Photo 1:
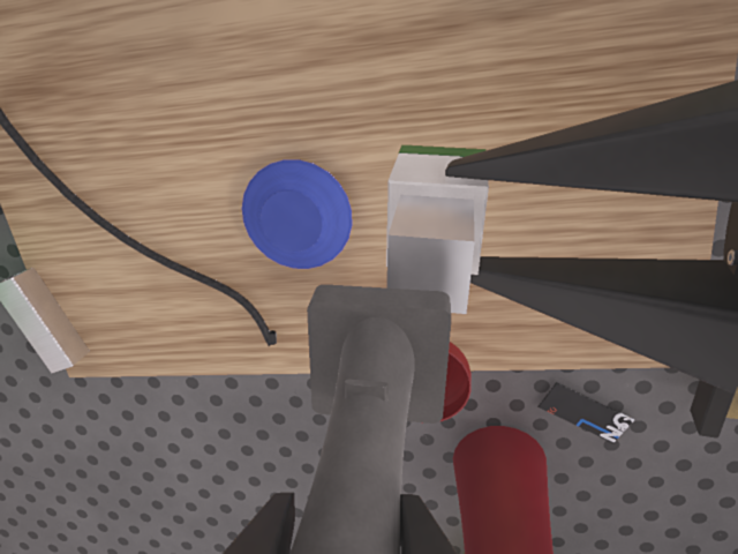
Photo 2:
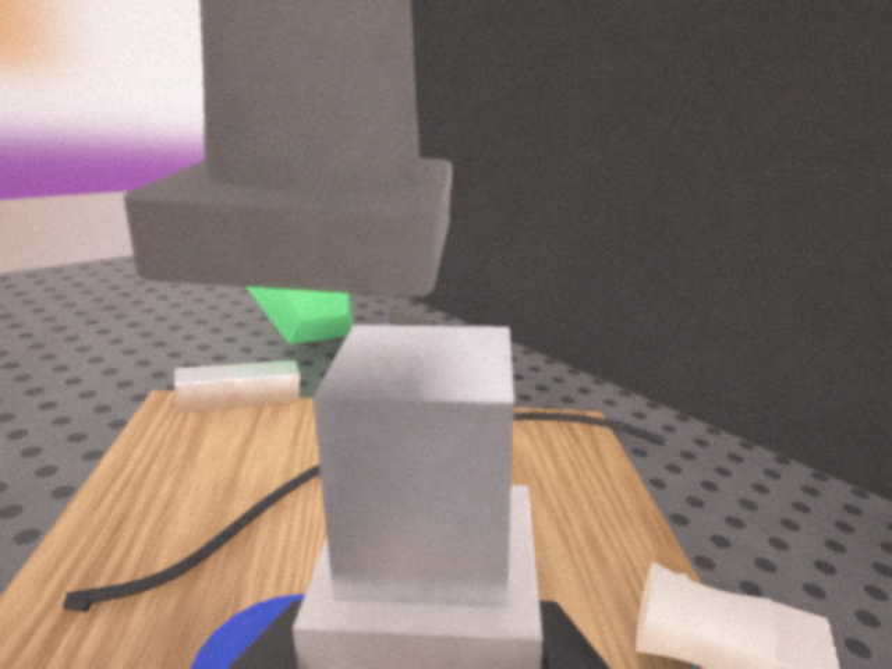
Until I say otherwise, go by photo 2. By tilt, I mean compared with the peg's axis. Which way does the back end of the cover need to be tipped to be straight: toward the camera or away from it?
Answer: The back end needs to be tipped away from the camera.

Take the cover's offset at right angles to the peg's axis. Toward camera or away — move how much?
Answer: 12.7 mm toward the camera.

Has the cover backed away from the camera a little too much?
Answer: Yes

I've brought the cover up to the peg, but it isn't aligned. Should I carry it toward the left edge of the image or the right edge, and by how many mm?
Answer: The right edge, 11.9 mm

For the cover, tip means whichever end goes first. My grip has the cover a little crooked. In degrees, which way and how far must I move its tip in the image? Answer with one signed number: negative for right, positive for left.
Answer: -3°

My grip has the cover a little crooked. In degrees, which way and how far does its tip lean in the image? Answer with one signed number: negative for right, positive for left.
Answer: 3°
